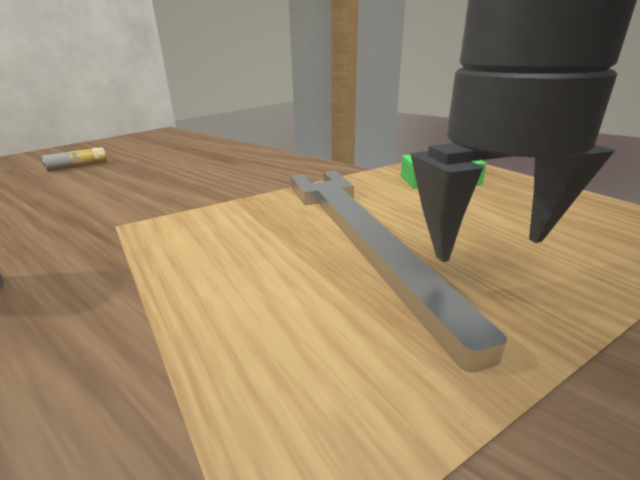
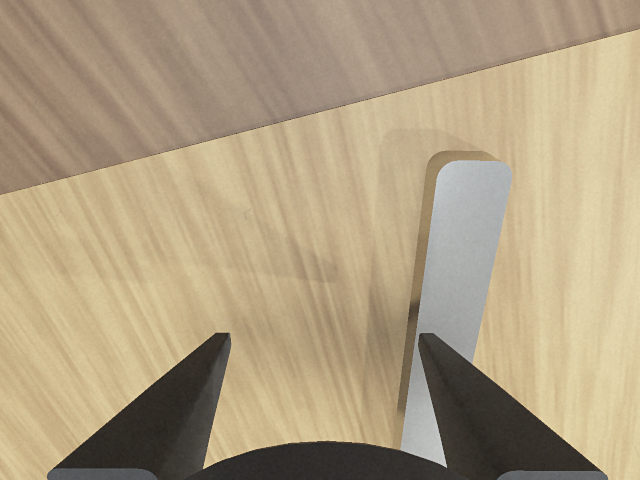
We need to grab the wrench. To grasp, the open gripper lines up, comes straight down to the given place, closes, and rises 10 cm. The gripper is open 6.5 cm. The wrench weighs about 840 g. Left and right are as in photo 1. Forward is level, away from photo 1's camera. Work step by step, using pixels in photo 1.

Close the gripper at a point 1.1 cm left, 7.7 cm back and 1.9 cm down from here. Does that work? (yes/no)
Open fingertips: (466, 385) and (578, 349)
Their height above the table: 0.7 cm
Way in: clear.
Between the pads: nothing. They close 0.6 cm to the side of it.
Answer: no
